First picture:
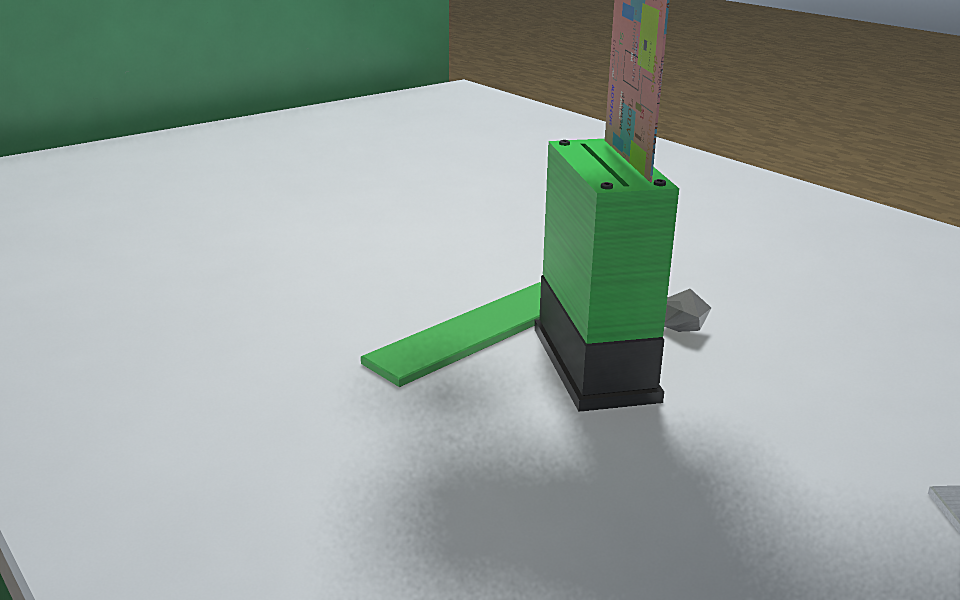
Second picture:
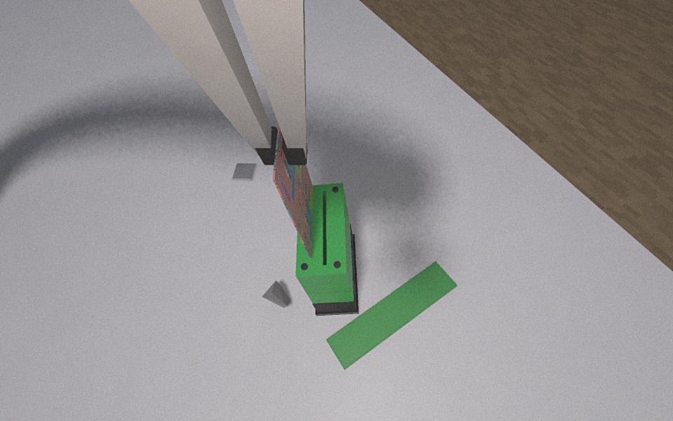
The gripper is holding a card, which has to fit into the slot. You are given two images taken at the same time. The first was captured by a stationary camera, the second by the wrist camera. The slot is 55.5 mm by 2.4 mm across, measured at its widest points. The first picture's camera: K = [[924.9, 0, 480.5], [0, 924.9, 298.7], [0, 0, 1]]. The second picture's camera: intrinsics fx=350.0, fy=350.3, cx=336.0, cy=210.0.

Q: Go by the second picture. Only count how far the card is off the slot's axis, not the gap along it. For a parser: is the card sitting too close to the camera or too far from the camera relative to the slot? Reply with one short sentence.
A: It is too far from the camera.

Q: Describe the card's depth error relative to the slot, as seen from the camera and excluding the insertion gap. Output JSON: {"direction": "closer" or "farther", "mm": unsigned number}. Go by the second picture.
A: {"direction": "farther", "mm": 5.5}

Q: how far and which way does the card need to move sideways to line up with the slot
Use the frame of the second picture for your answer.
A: 7.1 mm right

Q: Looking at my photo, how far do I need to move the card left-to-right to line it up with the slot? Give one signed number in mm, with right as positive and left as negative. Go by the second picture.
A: +7.1 mm

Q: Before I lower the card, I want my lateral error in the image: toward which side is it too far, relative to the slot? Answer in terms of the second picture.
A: The left.
